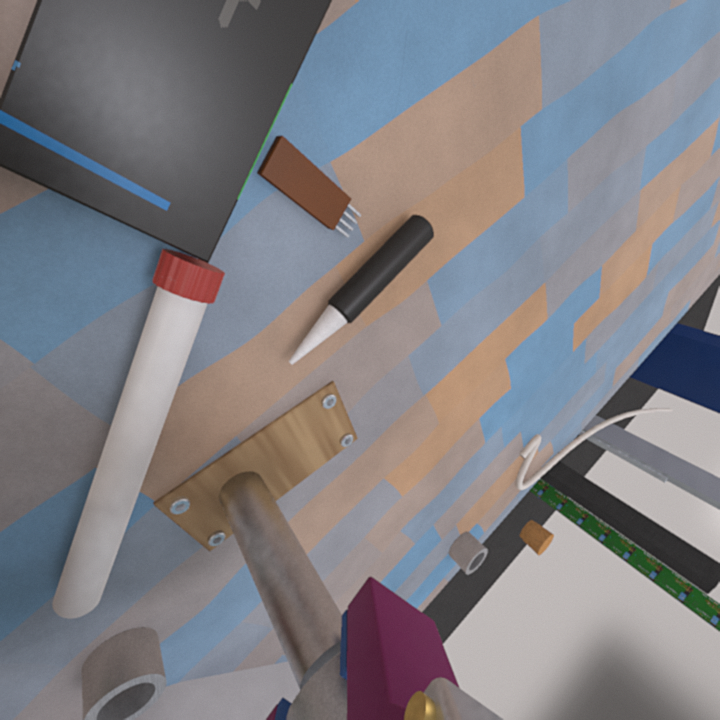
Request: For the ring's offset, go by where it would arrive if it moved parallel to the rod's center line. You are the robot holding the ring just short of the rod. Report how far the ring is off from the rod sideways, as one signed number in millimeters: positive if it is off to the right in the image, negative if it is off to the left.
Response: -1.1 mm

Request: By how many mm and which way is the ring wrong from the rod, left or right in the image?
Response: 1.1 mm left
